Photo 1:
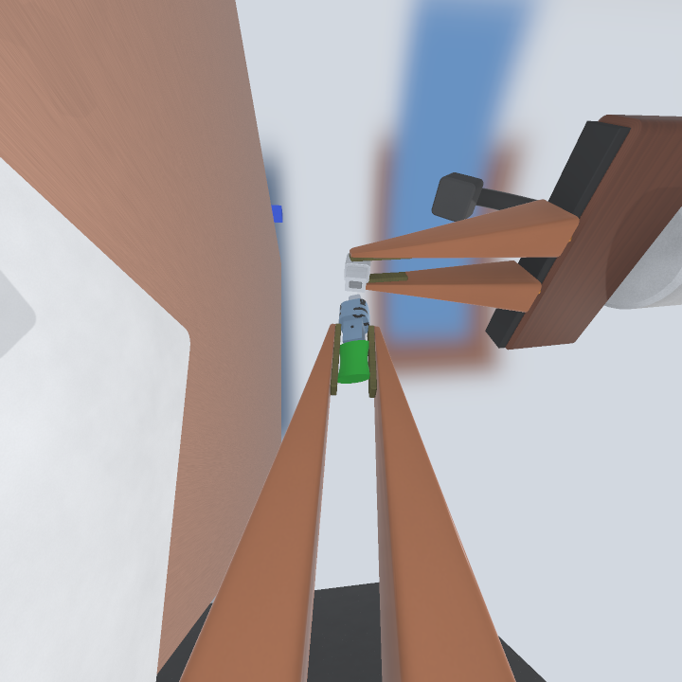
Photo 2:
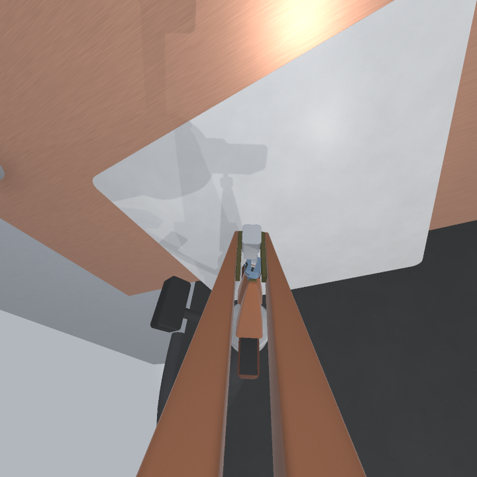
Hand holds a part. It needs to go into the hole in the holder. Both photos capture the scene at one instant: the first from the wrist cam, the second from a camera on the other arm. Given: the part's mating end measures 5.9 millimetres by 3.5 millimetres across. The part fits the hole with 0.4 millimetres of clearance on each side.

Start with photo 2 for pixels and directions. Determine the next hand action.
Tilt the part's rear end 4° farther from the camera, pivoting on its tip. Twist it 18° clockwise, as seen from its rear end. Shift the part 3.6 mm left. Then push it straight in.
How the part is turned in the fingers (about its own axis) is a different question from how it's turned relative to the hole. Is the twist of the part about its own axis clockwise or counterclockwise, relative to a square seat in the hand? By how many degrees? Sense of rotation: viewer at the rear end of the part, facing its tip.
Counterclockwise, 18°
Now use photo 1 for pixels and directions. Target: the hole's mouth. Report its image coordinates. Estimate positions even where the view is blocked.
(355, 284)
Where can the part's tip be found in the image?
(355, 297)
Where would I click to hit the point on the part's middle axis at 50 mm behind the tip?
(353, 374)
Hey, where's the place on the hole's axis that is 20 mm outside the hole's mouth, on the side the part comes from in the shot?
(352, 308)
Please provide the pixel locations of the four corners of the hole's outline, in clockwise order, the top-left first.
(349, 280), (362, 281), (361, 289), (348, 287)
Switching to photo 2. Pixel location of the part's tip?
(254, 257)
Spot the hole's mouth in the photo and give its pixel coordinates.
(249, 252)
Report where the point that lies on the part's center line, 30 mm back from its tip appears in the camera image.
(253, 274)
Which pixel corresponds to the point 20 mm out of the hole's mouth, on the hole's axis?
(248, 264)
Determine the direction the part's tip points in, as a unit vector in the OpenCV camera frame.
[-0.02, -0.57, -0.82]
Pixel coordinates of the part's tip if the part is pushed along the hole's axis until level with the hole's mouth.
(255, 253)
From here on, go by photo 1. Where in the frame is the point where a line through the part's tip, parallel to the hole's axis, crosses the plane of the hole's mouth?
(355, 290)
